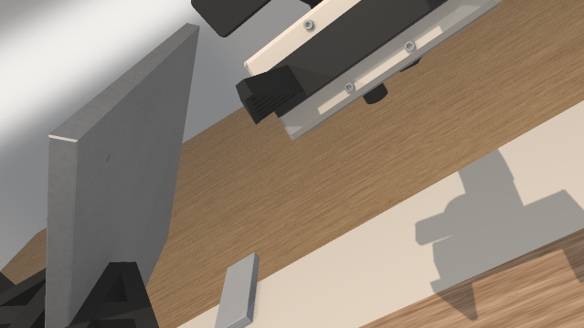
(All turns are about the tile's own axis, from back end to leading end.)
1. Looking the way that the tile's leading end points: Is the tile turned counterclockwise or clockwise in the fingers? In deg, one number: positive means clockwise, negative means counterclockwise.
14

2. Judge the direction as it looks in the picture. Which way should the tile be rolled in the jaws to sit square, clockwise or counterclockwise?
Counterclockwise

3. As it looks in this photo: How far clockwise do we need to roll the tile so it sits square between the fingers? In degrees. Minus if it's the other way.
-14

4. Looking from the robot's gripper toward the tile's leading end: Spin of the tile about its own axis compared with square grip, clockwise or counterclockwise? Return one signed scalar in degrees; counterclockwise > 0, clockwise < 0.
-14
